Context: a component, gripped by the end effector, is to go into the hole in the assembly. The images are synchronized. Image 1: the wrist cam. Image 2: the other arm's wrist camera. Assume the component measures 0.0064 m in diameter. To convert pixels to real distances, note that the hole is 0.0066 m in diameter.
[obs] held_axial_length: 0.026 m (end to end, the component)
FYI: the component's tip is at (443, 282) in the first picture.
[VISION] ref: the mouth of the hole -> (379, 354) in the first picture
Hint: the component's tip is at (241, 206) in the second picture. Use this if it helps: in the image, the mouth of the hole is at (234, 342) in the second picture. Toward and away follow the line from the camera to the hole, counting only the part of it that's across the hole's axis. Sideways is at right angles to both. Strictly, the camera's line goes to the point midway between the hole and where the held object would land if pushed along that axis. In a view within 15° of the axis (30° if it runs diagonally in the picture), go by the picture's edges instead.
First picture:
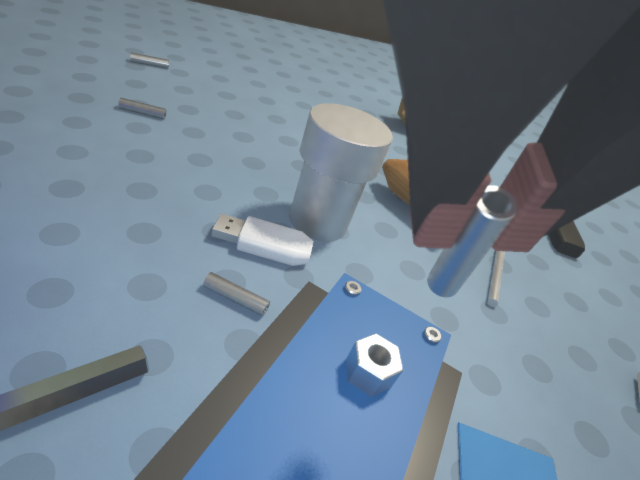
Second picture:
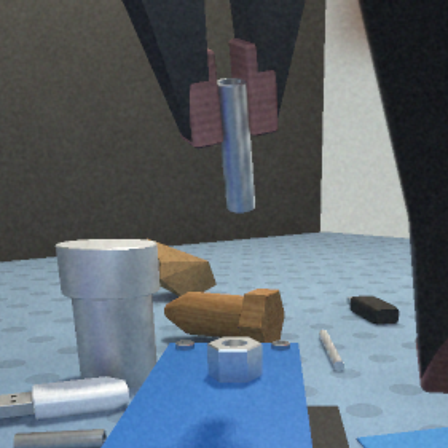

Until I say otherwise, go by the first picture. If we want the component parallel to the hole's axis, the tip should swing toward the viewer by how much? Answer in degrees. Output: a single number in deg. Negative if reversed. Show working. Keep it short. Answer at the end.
If it were straight, the component would be seen about 54° from end-on
It's seen about 33° from end-on
Its tail end leans 54 - 33 = 21° toward the viewer, so its tip points away from the viewer
=> 21
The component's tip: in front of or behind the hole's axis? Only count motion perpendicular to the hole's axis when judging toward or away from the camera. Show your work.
The first picture: tip at (443, 282), hole at (379, 354)
The second picture: tip at (241, 206), hole at (234, 342)
Let g be the gap along the axis, d the offset away from the first picture's camera, and s the offset to the right in the first picture
s ≈ 3.0 mm
In the first picture it looks 18.6 mm out along the axis: 0.66 g + 0.75 d - 0.02 s = 18.6
In the second picture it looks 30.5 mm out along the axis: 0.96 g + 0.26 d - 0.04 s = 30.5
Solving: g = 33.0 mm, d = -4.2 mm
=> in front
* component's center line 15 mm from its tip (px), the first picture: (470, 241)
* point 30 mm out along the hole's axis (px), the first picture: (430, 273)
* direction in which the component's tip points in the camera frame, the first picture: [-0.05, 0.54, 0.84]
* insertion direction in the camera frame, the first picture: [-0.27, 0.74, 0.61]
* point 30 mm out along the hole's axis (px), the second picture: (231, 218)
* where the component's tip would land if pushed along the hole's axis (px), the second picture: (244, 348)
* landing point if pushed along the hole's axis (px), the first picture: (382, 373)
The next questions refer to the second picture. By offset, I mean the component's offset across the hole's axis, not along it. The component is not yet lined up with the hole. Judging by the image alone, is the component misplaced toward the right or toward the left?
Toward the right
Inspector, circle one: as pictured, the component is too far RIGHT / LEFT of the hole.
Right
